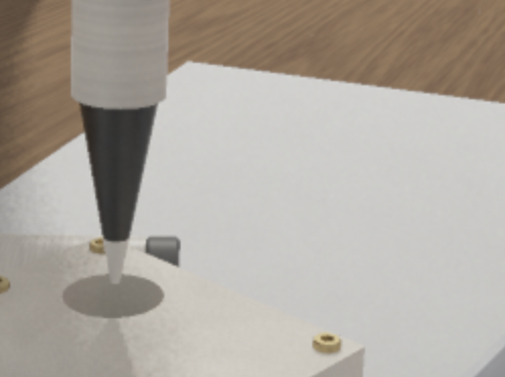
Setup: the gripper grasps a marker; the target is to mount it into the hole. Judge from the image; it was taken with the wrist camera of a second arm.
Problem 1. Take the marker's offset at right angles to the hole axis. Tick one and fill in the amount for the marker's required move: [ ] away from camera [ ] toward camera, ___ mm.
Away from camera, 6.5 mm

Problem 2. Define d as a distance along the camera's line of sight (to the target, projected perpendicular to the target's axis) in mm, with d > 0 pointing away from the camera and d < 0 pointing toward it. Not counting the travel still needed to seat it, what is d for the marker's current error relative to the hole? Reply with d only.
-6.5

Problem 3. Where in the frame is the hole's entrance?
(113,295)

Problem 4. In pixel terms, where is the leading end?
(115,282)

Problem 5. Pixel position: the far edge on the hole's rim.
(113,273)

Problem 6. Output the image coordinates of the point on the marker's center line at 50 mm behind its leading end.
(119,49)

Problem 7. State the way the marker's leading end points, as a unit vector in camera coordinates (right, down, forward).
[-0.06, 0.96, 0.26]

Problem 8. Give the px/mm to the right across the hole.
4.7

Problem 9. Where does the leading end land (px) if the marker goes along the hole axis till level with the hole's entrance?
(114,308)

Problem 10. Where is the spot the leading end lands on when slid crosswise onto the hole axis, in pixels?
(114,268)
